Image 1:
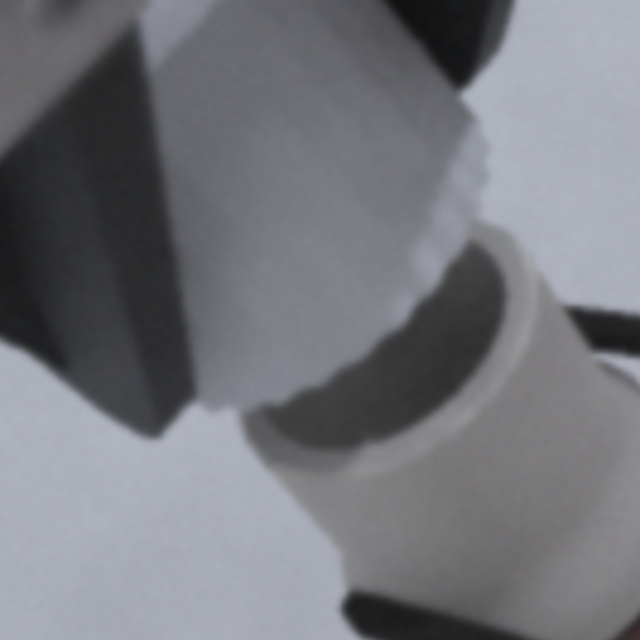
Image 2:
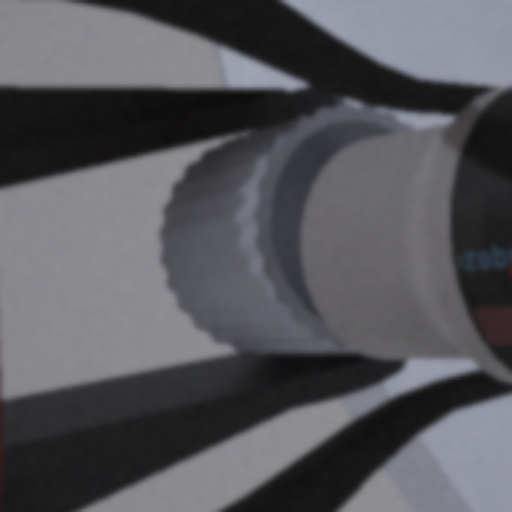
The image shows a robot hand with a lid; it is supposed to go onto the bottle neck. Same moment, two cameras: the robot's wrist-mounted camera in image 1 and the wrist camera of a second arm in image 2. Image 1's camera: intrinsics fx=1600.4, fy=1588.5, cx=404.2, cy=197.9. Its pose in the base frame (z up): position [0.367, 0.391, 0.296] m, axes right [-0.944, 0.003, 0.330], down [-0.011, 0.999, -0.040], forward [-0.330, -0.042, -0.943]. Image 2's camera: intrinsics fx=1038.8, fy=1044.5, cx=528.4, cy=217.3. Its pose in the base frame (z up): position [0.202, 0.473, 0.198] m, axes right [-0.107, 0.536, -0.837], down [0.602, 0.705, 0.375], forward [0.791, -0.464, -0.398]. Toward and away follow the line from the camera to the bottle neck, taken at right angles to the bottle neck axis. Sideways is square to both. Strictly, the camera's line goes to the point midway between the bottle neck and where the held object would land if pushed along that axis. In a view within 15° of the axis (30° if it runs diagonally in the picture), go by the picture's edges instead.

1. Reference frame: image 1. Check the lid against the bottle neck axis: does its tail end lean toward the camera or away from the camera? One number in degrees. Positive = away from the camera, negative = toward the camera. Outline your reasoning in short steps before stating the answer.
If it were straight, the lid would be seen about 55° from end-on
It's seen about 60° from end-on
Its tail end leans 60 - 55 = 5° away from the camera, so its leading end points toward the camera
Answer: 5

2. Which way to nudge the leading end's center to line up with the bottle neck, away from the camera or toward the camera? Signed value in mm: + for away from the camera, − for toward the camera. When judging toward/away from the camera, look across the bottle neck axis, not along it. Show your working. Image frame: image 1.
Image 1: leading end at (318, 246), bottle neck at (380, 336)
Image 2: leading end at (366, 226), bottle neck at (386, 247)
Let g be the gap along the axis, d the offset away from image 1's camera, and s the offset to the right in image 1
s ≈ 0.5 mm
In image 1 it looks 9.8 mm out along the axis: 0.78 g + 0.63 d = 9.8
In image 2 it looks 2.6 mm out along the axis: 0.68 g - 0.61 d + 0.42 s = 2.6
Solving: g = 8.3 mm, d = 5.3 mm
Answer: -5.3

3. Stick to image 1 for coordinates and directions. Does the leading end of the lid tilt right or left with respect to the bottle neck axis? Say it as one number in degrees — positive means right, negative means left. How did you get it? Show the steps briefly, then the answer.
Leading end at (318, 246)
20 mm back along its center line: (175, 94)
If it were straight, that would be at (199, 86)
The difference has a component of 23.5 px left
At about 12.12 px/mm, that's 23.5 / 12.12 = 1.9 mm
Its tail end leans asin(1.9 / 20) = 5° that way, so its leading end points right
Answer: 5

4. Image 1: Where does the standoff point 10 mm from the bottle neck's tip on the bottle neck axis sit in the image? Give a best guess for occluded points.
(325, 264)

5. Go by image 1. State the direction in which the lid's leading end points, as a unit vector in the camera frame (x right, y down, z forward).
[0.56, 0.65, 0.51]

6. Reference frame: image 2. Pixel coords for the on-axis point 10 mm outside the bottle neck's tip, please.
(339, 251)

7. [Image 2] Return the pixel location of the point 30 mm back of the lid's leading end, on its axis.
(264, 244)

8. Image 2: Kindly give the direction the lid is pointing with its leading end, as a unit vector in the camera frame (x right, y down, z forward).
[0.68, -0.11, -0.72]

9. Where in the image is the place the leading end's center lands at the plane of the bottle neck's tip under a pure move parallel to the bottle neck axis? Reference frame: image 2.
(405, 222)

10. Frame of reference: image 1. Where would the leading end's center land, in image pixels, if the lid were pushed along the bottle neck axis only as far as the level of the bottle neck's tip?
(362, 305)

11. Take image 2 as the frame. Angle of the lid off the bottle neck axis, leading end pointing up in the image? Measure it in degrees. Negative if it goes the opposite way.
2

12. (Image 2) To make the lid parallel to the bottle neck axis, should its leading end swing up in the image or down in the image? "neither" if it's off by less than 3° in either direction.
neither
